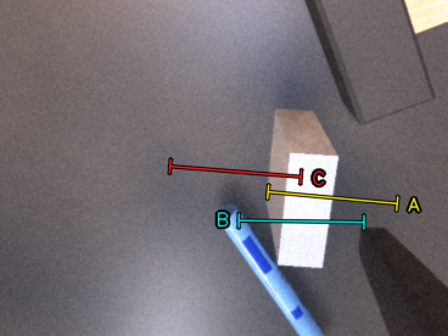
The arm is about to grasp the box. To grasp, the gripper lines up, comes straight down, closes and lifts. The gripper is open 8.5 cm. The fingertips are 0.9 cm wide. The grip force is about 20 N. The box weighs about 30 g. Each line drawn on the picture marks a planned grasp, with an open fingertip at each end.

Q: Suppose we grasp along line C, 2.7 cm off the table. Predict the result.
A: A finger hits the box on the way in.
